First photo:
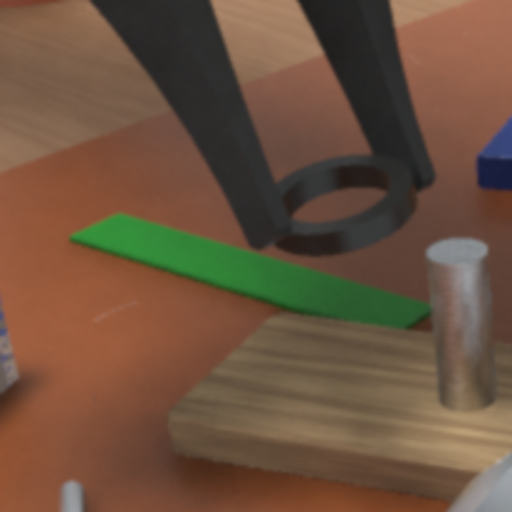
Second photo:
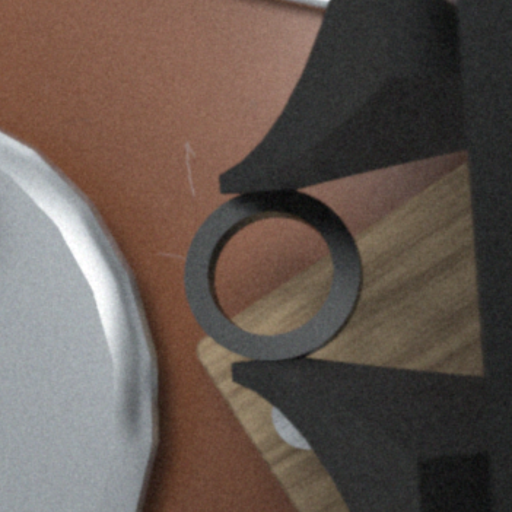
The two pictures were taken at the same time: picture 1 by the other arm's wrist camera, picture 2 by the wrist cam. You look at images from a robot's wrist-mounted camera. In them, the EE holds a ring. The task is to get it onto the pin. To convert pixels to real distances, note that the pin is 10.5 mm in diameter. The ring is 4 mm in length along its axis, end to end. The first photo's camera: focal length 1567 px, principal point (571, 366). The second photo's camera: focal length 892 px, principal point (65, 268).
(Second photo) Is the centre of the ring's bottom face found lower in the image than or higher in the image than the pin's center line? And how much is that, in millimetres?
22.0 mm higher

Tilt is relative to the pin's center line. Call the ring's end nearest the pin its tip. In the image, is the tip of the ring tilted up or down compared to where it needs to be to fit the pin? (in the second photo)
down

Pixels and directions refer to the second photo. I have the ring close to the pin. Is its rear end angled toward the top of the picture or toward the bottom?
Top
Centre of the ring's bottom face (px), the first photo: (342, 215)
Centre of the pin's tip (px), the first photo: (457, 251)
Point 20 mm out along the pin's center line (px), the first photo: (448, 141)
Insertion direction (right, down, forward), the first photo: [0.03, 0.87, 0.49]
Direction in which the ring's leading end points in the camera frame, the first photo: [0.16, 0.80, 0.58]
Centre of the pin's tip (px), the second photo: (305, 415)
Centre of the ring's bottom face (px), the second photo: (274, 277)
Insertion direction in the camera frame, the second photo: [0.40, 0.00, 0.92]
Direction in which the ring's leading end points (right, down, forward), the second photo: [0.41, 0.16, 0.90]
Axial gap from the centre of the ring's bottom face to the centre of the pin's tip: 13.8 mm
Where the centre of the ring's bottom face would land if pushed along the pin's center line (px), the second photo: (290, 276)
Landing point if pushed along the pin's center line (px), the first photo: (351, 293)
